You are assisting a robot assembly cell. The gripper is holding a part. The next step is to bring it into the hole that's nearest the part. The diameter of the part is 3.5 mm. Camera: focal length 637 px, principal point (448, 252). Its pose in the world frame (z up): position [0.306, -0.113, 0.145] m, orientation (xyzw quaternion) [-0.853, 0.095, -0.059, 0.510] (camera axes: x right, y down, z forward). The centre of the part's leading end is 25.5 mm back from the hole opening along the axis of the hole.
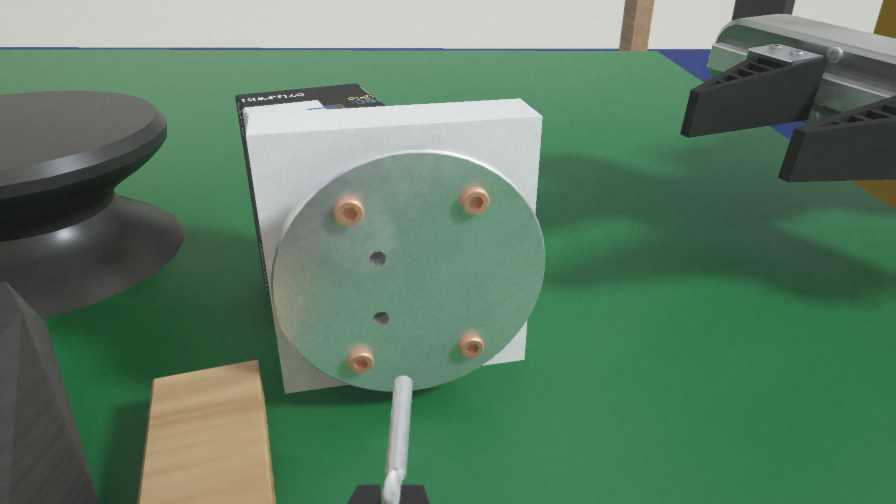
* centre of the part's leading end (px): (403, 381)
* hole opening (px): (381, 318)
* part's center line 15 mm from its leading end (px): (398, 440)
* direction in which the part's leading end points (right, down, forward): [0.00, -0.49, 0.87]
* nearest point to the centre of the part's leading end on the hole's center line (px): (398, 392)
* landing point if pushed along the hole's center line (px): (385, 309)
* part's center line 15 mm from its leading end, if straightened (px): (417, 437)

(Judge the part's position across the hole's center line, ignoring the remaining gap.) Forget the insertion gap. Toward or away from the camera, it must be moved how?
Away from the camera

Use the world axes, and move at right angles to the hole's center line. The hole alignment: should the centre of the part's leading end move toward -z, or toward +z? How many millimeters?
2 mm -z

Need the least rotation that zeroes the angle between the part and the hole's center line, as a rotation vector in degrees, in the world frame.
[-1, 0, 13]

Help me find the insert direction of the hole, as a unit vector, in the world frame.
[0.00, 1.00, 0.00]

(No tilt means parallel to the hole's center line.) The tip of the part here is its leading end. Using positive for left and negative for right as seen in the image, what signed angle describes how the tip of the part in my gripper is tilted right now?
-13°

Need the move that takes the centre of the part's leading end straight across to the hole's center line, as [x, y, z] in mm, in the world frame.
[-1.0, 0.0, -2.4]
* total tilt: 13 degrees
